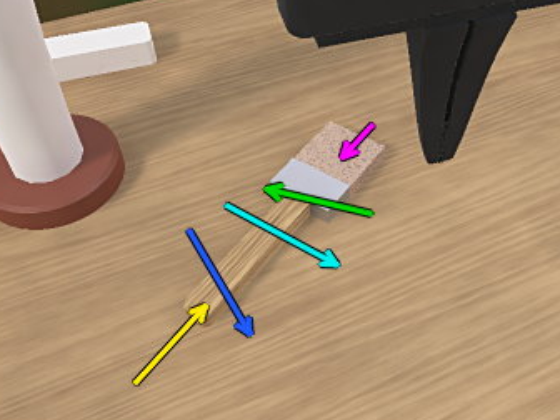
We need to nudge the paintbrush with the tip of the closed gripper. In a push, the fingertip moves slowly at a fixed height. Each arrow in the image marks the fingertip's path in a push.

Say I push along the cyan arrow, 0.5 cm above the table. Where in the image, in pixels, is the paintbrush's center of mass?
(300, 201)

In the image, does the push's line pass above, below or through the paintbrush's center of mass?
Below it

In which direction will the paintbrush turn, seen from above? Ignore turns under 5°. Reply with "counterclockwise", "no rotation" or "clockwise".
counterclockwise
